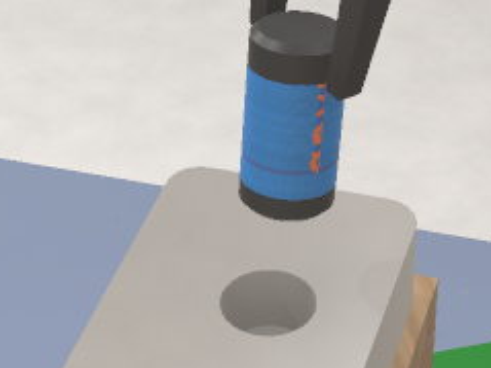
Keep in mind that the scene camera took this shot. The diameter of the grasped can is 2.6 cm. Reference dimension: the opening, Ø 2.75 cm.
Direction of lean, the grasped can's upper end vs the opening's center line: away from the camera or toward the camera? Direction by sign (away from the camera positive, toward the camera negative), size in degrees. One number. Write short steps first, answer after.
Bottom at x=285, y=200
50 mm back along its center line: x=299, y=32
If it were straight, that would be at x=284, y=49
The difference has a component of 18.8 px away from the camera
At about 2.2 px/mm, that's 18.8 / 2.2 = 8.5 mm
Its upper end leans asin(8.5 / 50) = 10° that way, so its bottom points toward the camera
Answer: 10

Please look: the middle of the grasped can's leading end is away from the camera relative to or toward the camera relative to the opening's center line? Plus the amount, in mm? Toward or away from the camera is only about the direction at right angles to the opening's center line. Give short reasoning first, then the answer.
Bottom at x=285, y=200, opening at x=268, y=302
Gap along the axis ≈ 34.1 mm
Pushed straight in, it lands at x=286, y=292
Its miss has a component of 9.4 px away from the camera
Scale that way ≈ 2.39 px/mm
Offset = 9.4 / 2.39 = 3.9 mm
Answer: away, 3.9 mm

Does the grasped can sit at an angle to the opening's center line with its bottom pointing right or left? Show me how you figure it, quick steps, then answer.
Bottom at x=285, y=200
50 mm back along its center line: x=299, y=32
If it were straight, that would be at x=284, y=49
The difference has a component of 16.4 px right
At about 3.94 px/mm, that's 16.4 / 3.94 = 4.2 mm
Its upper end leans asin(4.2 / 50) = 5° that way, so its bottom points left
Answer: left

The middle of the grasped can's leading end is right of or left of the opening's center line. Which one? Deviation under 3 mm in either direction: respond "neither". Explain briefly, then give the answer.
Bottom at x=285, y=200, opening at x=268, y=302
Gap along the axis ≈ 34.1 mm
Pushed straight in, it lands at x=286, y=292
Its miss has a component of 19.0 px right
Scale that way ≈ 3.52 px/mm
Offset = 19.0 / 3.52 = 5.4 mm
Answer: right

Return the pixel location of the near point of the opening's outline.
x=268, y=336

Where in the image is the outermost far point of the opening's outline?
x=267, y=270

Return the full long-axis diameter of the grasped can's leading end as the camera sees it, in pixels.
81 px

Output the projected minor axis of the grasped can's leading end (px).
39 px

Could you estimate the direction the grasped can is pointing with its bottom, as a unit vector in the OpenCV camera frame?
[-0.01, 0.87, 0.50]

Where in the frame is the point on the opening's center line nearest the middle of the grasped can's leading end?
x=266, y=210

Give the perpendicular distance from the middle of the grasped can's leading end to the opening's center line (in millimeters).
6.7 mm
